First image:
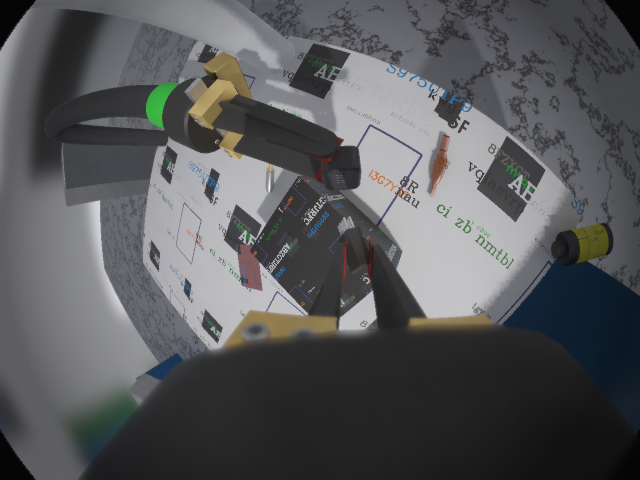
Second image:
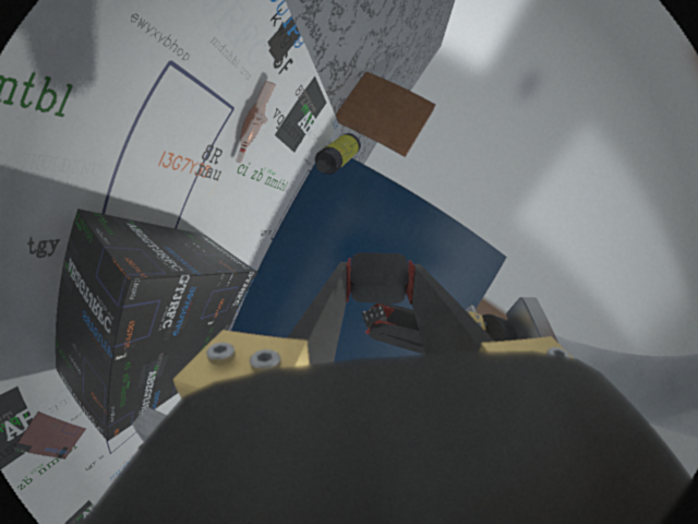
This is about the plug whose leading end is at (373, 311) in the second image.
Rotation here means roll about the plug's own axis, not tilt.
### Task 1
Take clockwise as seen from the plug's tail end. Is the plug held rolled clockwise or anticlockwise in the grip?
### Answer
clockwise

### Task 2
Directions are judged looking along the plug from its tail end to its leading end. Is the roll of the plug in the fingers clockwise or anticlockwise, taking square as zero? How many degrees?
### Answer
20 degrees clockwise
